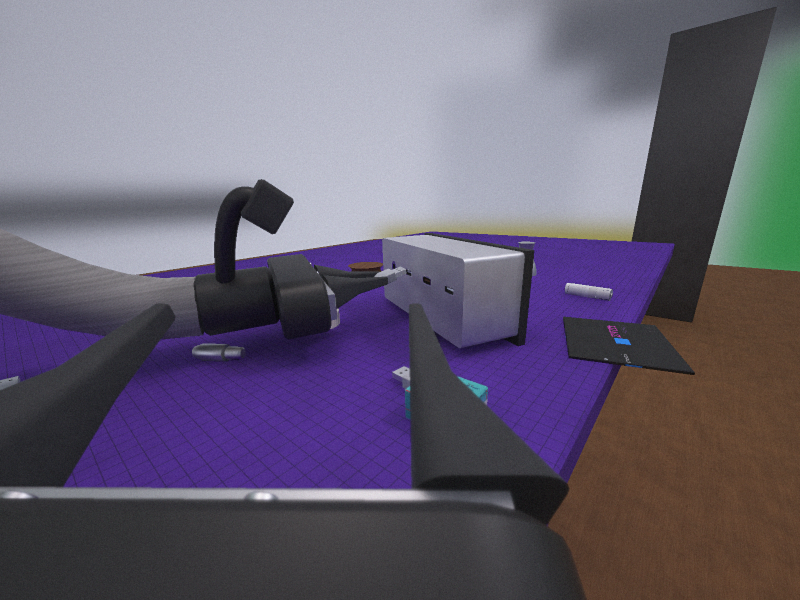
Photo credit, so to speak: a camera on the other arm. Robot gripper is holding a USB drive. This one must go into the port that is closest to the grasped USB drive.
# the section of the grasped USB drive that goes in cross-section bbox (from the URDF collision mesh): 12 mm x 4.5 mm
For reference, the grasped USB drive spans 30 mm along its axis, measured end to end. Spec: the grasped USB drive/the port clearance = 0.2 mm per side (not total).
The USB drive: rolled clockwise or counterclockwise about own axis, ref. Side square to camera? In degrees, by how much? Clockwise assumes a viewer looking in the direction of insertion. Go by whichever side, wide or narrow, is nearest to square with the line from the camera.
Unclear from this view: probably between 29° clockwise and 9° counterclockwise. A closer look or another angle would help.
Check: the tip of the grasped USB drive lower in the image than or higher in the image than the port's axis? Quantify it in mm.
Higher, 3.7 mm
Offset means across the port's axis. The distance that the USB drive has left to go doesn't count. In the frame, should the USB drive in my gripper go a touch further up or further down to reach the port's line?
down
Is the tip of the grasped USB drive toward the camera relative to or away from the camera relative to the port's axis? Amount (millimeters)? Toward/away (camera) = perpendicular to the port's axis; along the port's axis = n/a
Hard to tell from this view: somewhere between 7.0 mm toward and 4.0 mm away. I'd look again from closer, or from another side.
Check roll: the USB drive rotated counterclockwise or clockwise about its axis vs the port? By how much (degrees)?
Can't tell exactly from this view: probably between 27° clockwise and 11° counterclockwise. A closer look or another angle would help.
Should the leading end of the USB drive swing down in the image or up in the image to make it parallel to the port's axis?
Down
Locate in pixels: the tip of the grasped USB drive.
[403, 269]
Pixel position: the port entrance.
[408, 272]
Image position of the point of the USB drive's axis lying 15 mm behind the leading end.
[390, 275]
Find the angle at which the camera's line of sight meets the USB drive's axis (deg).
71°
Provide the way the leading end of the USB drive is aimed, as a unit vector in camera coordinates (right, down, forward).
[0.88, -0.40, 0.28]
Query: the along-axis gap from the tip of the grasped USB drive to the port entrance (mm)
4.3 mm
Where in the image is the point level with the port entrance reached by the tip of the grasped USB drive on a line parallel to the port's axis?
[407, 269]
